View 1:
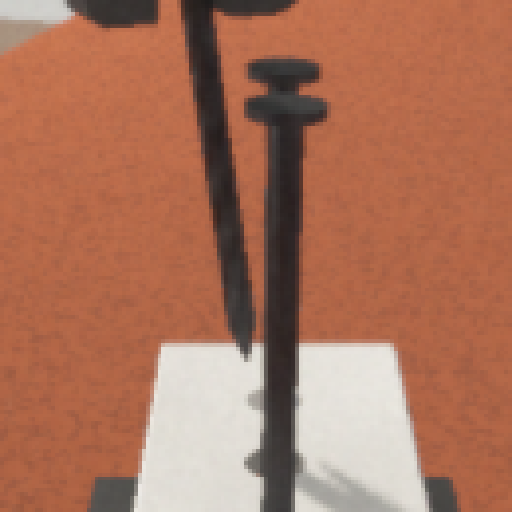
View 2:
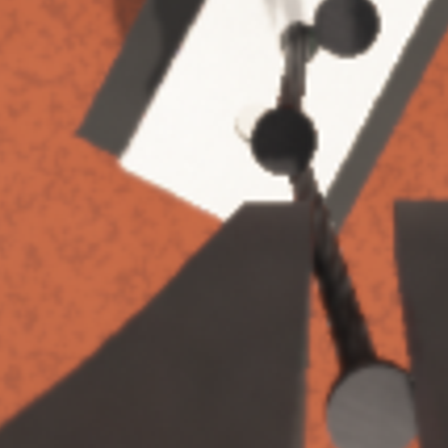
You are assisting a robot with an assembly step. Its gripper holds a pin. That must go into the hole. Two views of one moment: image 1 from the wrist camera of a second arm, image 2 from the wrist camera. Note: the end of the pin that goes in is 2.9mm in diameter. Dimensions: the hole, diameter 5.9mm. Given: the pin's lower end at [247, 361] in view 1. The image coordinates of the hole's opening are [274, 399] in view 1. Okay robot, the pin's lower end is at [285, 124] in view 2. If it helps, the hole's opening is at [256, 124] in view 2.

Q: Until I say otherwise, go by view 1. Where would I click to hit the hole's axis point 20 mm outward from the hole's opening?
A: [278, 219]
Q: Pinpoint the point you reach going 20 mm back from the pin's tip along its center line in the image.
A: [220, 177]
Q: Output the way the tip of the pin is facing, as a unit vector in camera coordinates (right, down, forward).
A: [0.09, 0.92, 0.37]
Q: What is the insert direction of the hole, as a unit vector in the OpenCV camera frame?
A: [-0.04, 0.95, 0.30]
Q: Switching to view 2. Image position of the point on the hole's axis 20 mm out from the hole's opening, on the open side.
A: [241, 182]
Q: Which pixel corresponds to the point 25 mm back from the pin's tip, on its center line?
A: [310, 204]
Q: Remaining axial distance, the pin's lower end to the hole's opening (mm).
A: 6 mm
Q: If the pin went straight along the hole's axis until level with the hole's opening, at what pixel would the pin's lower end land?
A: [288, 109]
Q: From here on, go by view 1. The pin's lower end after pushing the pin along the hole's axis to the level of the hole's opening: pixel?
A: [246, 417]
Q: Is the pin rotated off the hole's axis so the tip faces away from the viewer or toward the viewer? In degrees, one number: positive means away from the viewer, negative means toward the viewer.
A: +4
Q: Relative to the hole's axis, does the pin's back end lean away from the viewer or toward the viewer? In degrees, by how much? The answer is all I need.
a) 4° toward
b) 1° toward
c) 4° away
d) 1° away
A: a
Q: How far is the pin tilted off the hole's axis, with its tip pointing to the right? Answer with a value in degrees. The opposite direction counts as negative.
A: +8
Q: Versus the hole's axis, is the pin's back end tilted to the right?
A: no
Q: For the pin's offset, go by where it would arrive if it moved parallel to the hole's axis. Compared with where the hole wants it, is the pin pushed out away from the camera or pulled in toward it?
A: Pulled in
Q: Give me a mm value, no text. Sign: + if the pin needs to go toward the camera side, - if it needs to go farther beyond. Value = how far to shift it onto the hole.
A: -4
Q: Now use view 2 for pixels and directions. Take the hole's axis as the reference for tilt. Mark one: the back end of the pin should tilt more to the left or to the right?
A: left
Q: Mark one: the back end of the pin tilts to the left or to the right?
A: right
